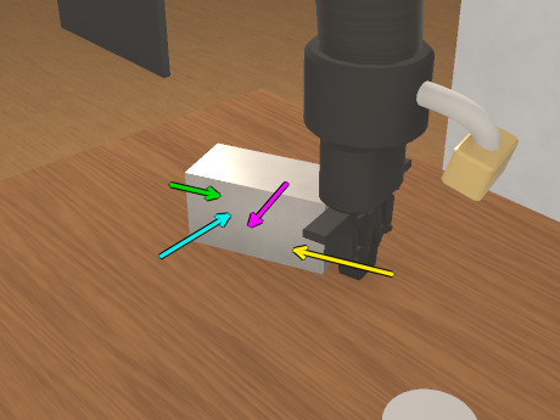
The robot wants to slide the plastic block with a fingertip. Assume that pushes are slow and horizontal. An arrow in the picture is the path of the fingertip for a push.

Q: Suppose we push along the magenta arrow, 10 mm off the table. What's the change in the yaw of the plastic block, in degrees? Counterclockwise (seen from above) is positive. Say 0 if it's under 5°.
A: 48
